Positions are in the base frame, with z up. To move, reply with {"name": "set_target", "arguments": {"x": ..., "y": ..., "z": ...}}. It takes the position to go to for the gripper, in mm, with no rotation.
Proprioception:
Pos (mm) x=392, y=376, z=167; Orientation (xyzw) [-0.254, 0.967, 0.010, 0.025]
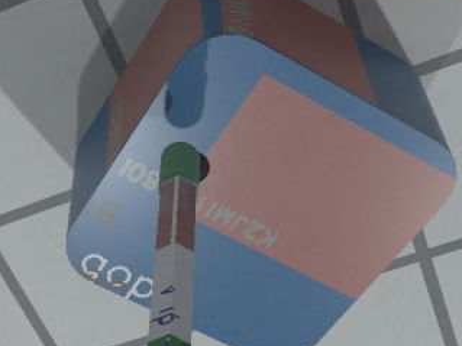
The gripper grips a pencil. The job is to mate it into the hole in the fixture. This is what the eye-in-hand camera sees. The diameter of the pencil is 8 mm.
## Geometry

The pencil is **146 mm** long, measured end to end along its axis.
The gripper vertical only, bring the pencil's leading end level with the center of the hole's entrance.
{"name": "set_target", "arguments": {"x": 392, "y": 376, "z": 158}}

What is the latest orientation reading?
[-0.254, 0.967, 0.010, 0.025]

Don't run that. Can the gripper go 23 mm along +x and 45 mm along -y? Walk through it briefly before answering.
Now at x=392, y=376, z=167
Move by x=23, y=-45, z=0
x: 392 + 23 = 415
y: 376 - 45 = 331
z: 167 + 0 = 167
Answer: {"name": "set_target", "arguments": {"x": 415, "y": 331, "z": 167}}
